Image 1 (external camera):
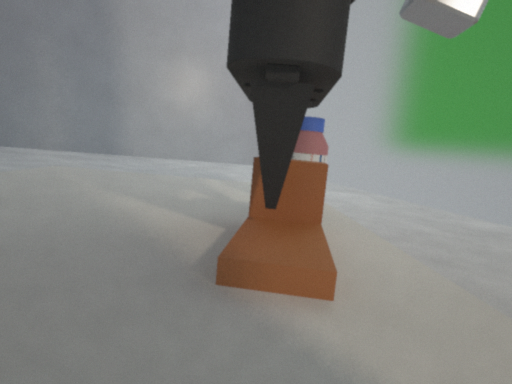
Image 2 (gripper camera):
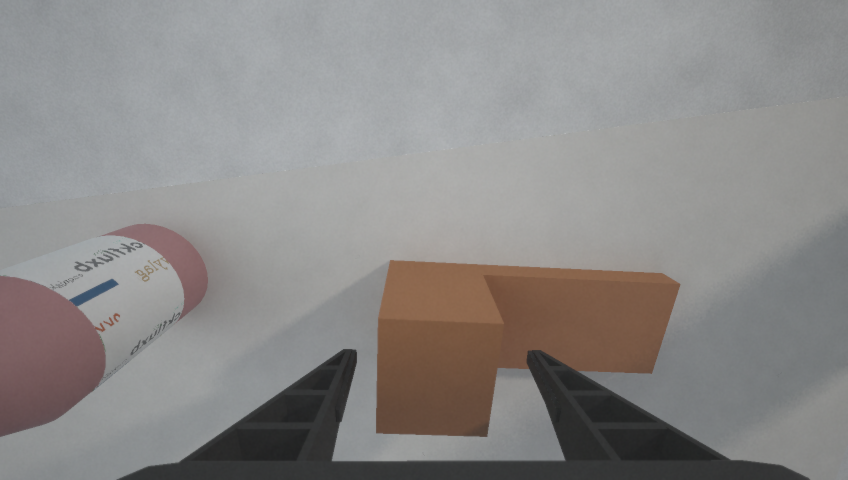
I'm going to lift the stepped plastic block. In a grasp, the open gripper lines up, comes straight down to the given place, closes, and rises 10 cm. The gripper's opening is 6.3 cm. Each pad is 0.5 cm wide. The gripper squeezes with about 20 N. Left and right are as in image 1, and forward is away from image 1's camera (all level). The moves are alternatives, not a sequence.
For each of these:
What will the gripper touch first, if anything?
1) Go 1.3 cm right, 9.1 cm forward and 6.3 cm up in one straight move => The stepped plastic block
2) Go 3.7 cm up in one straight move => Nothing
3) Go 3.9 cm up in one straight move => Nothing
